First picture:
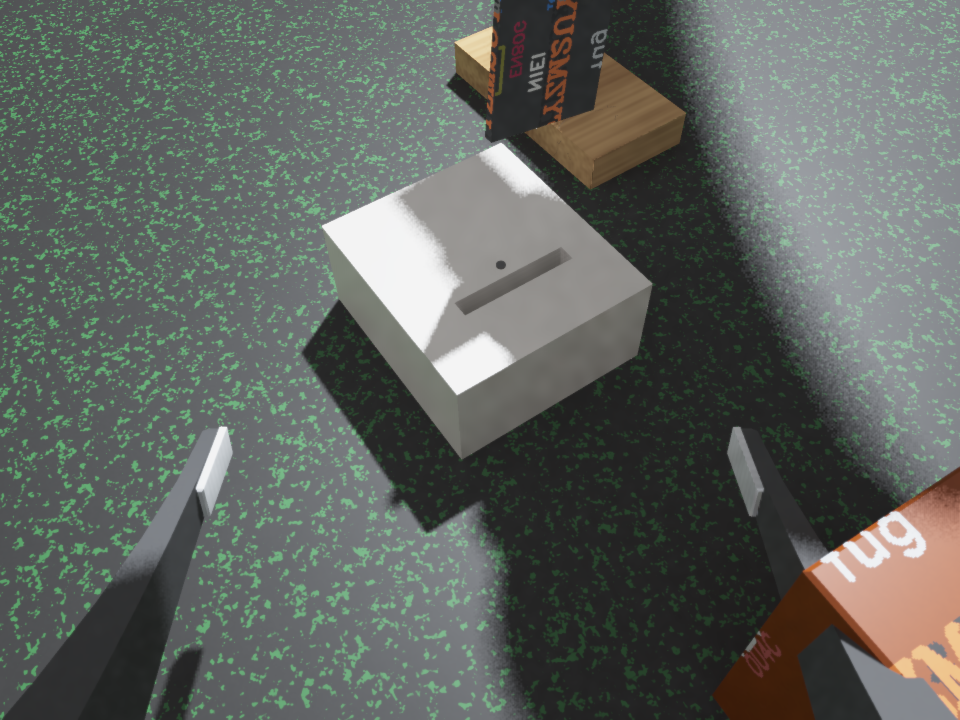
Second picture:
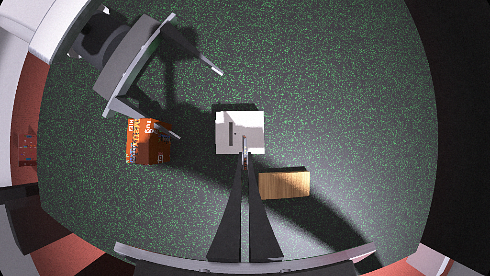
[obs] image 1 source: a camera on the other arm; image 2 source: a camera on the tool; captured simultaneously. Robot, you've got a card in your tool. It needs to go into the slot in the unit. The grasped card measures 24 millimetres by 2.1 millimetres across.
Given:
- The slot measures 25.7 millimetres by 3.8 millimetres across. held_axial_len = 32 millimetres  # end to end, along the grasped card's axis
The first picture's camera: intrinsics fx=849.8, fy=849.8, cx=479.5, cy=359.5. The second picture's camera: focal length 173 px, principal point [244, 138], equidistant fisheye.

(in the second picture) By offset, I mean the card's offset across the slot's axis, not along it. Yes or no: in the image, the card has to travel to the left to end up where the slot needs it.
Yes

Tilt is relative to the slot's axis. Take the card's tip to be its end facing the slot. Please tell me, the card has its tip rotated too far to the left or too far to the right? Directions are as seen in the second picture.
Too far to the left.

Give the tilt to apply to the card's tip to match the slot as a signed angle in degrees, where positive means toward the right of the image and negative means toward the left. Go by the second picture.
+3°

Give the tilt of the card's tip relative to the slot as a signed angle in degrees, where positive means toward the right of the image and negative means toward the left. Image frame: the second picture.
-3°

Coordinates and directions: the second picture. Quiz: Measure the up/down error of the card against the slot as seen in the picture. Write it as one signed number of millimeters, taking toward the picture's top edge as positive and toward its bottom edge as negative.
-15.1 mm

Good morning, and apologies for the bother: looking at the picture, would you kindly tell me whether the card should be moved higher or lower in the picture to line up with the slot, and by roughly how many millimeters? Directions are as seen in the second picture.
Higher, by 15.1 mm

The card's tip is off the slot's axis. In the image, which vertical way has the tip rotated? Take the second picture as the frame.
Up
